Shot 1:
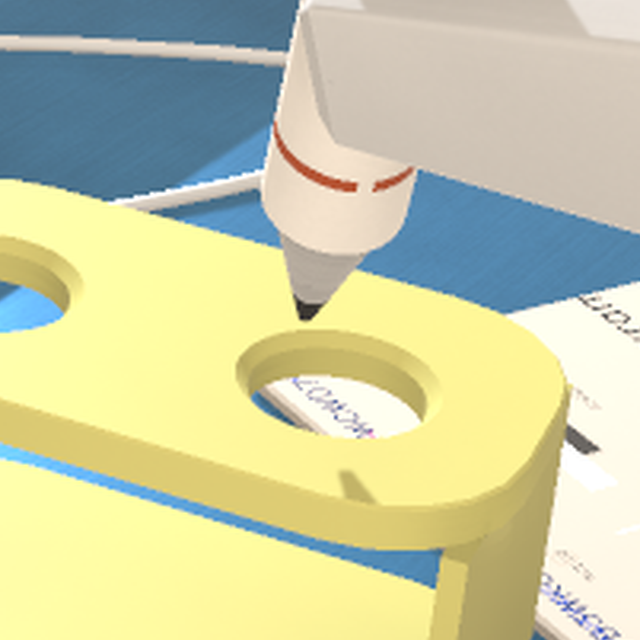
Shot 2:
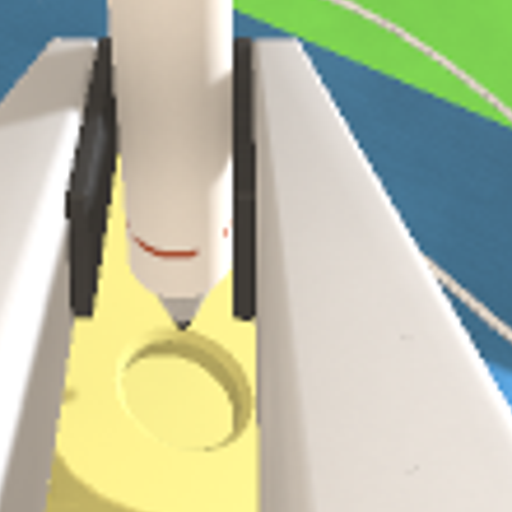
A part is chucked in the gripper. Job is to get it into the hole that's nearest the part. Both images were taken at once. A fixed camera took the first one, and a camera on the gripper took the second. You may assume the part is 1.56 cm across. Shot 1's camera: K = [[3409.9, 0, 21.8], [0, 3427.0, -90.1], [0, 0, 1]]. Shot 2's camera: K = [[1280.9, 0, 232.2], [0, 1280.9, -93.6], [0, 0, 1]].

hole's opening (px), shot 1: (338, 382)
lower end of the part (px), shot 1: (305, 316)
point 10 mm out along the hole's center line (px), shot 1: (349, 303)
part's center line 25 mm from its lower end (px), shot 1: (342, 161)
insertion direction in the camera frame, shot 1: [-0.08, 0.92, 0.39]
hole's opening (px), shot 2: (184, 386)
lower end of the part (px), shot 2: (183, 326)
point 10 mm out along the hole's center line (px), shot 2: (204, 346)
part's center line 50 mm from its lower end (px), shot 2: (175, 116)
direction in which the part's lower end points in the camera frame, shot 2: [0.00, 0.77, 0.63]
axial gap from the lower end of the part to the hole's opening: 8.8 mm
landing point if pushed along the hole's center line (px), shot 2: (166, 362)
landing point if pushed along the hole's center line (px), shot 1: (296, 386)
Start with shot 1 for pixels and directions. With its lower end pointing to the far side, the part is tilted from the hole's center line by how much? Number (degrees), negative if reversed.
20
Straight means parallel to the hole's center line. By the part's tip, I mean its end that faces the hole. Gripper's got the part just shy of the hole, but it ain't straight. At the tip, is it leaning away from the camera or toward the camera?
Away
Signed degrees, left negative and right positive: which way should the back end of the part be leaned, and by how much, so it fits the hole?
-4°
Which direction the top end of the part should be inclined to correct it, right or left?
It should be inclined to the left.
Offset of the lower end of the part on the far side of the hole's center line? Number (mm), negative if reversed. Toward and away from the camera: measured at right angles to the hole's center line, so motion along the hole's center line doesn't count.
-2.3
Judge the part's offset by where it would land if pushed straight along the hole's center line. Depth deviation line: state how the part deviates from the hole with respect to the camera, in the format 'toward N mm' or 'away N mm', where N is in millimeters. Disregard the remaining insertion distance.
toward 2.3 mm
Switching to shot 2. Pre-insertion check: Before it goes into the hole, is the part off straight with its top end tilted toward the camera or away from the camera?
Its top end is tilted 14° toward the camera.
